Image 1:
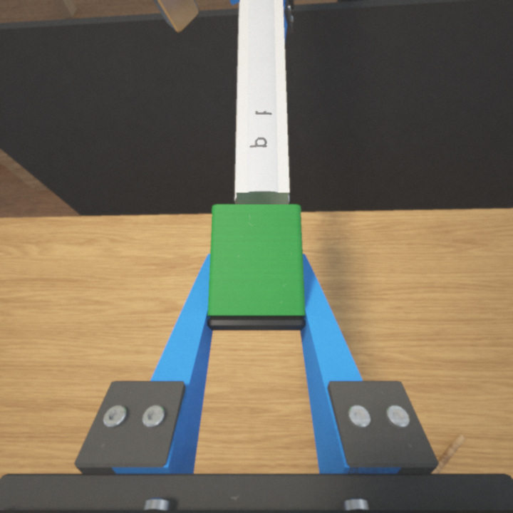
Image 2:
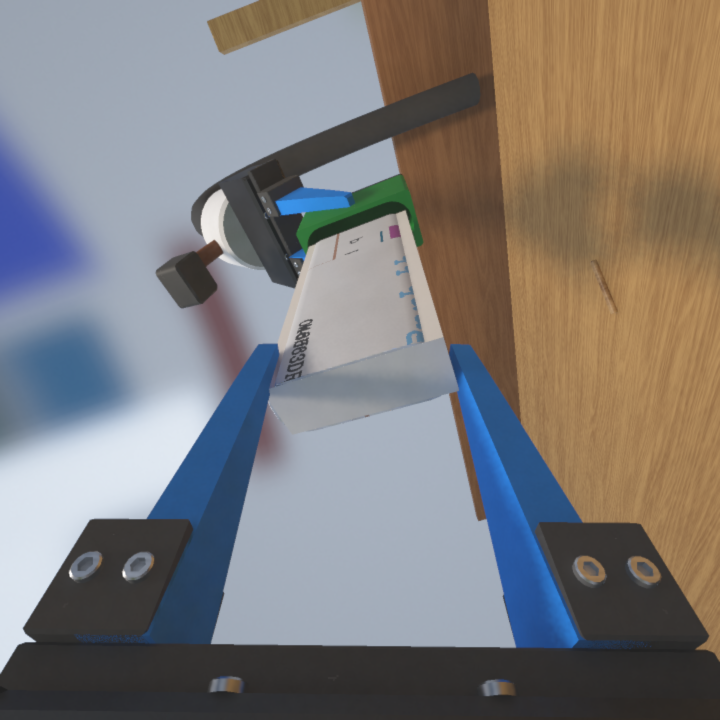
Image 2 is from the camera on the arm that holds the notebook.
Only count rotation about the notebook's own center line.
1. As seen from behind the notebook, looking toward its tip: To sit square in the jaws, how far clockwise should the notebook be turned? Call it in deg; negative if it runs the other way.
+21
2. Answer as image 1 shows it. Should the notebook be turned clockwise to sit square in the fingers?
no
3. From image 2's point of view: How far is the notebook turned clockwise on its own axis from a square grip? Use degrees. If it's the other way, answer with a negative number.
-21
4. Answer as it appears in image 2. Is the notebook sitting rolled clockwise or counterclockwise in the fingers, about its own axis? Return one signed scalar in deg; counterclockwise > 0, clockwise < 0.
+21
